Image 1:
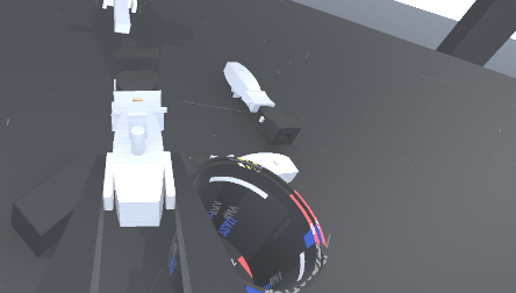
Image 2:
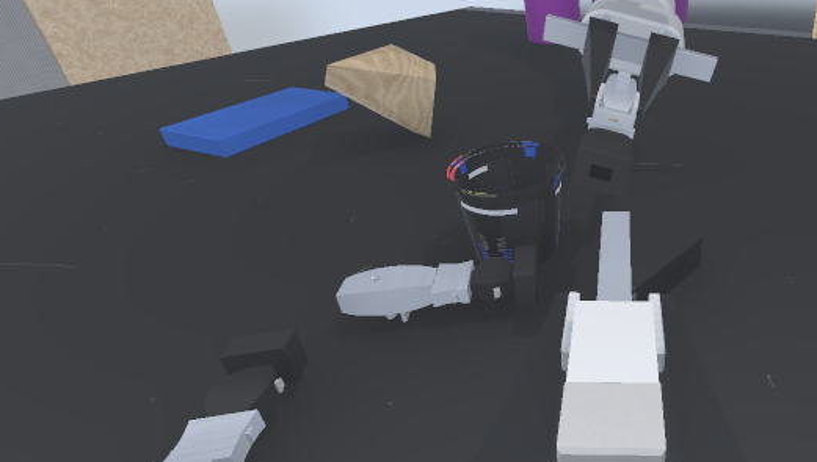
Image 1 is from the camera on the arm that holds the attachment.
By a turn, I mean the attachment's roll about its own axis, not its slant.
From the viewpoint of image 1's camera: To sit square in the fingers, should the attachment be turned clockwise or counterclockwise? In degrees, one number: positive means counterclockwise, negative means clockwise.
-0.3

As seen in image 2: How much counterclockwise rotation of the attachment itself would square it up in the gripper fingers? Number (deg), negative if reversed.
0.3
